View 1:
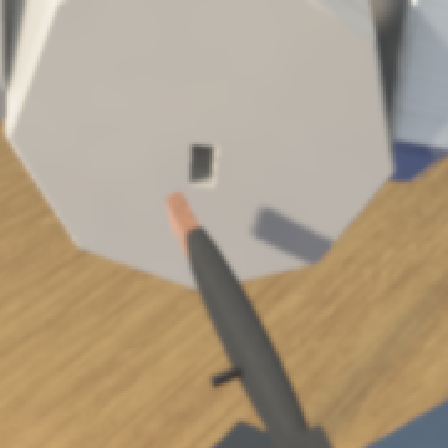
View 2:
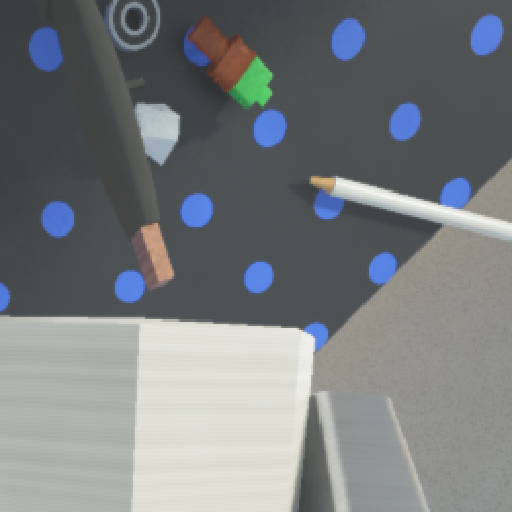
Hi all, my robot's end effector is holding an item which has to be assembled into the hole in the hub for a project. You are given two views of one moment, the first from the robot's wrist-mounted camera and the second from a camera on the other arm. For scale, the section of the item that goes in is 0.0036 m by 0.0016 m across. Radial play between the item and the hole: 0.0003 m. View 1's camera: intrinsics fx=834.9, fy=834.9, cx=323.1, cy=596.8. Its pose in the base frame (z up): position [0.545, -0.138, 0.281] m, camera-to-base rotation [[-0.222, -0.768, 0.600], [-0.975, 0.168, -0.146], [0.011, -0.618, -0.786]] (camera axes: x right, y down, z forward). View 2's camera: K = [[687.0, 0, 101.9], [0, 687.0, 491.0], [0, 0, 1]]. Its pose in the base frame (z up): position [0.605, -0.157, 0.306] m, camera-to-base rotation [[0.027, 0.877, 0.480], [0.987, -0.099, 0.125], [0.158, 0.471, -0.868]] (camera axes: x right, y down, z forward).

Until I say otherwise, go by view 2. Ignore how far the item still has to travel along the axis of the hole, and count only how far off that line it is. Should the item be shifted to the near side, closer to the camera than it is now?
Yes
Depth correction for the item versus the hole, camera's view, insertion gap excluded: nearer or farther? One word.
nearer
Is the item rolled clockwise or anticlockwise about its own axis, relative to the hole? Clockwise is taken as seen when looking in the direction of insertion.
Anticlockwise
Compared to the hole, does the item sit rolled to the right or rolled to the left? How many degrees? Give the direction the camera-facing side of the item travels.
Right, 10.8°
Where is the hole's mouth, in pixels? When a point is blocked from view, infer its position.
(131, 329)
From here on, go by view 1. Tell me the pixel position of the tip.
(175, 207)
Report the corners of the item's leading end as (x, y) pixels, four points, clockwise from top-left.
(164, 196), (181, 189), (186, 218), (170, 224)
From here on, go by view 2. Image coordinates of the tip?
(160, 283)
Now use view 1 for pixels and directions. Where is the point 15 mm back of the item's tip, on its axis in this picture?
(246, 345)
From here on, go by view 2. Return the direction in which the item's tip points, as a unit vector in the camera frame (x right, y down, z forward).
[0.33, 0.93, 0.14]
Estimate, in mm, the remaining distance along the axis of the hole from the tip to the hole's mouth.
4.2 mm
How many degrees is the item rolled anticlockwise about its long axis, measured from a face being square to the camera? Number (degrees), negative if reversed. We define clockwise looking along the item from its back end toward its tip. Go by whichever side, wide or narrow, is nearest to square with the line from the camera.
19.0
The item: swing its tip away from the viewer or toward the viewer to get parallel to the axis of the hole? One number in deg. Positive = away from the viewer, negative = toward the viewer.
1.4
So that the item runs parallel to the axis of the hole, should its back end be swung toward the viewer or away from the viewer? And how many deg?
Toward, 1.4°
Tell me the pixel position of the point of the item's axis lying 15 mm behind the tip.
(106, 117)
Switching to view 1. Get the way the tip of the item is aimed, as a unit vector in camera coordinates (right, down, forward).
[-0.44, -0.87, 0.21]
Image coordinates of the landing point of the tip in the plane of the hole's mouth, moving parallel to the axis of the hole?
(173, 172)
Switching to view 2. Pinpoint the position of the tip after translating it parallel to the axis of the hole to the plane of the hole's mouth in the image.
(158, 330)
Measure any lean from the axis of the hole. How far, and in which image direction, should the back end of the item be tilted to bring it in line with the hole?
21.3° to the right
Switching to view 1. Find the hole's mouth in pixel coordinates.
(202, 166)
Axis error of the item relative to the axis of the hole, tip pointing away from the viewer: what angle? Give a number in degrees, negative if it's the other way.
-5.3
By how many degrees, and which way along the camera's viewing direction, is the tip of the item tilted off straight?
5.3° toward the camera
